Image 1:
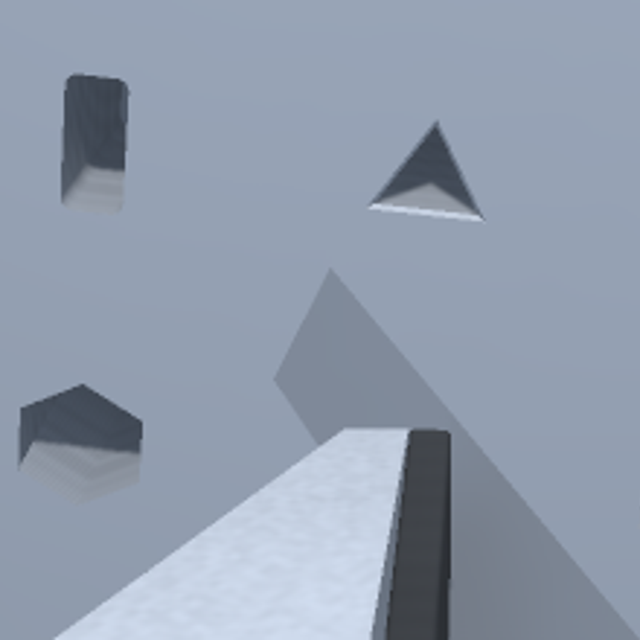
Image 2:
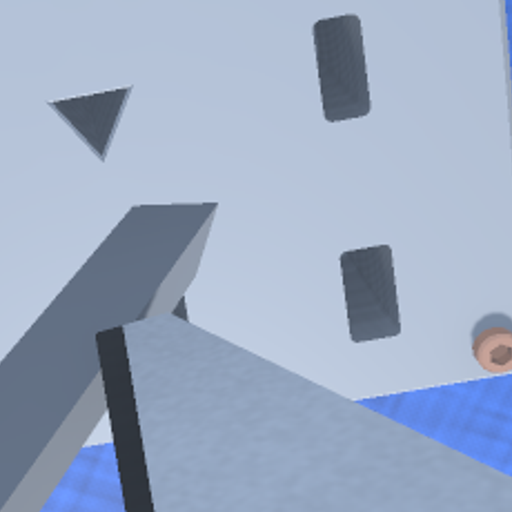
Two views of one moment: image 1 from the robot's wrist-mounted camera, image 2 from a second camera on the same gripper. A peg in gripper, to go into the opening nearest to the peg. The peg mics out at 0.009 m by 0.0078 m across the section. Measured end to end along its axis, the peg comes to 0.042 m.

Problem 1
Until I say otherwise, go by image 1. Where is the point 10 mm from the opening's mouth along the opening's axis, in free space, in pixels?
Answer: (422, 233)

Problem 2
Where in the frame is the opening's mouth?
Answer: (429, 183)

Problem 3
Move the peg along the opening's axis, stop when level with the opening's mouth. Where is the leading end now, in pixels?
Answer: (371, 163)

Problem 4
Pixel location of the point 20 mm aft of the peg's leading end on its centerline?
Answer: (467, 505)

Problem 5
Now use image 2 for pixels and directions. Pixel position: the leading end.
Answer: (181, 228)

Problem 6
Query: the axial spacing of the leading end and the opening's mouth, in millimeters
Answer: 29

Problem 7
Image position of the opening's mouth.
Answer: (94, 116)

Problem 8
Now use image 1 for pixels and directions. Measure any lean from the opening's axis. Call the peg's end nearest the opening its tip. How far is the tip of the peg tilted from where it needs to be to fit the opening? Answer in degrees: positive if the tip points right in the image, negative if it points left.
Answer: -31°

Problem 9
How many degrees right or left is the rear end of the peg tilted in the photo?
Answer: 31° right.

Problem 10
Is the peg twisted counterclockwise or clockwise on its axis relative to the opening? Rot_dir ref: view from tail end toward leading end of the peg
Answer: counterclockwise

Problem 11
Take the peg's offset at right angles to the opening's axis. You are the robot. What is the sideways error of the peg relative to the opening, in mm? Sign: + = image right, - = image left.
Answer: -6 mm

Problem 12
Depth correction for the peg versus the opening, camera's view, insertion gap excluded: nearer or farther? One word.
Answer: farther

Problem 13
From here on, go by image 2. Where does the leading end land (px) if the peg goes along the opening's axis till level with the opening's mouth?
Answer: (139, 117)

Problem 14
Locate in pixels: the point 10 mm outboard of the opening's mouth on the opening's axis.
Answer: (102, 148)

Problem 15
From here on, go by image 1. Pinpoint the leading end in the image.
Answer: (331, 330)
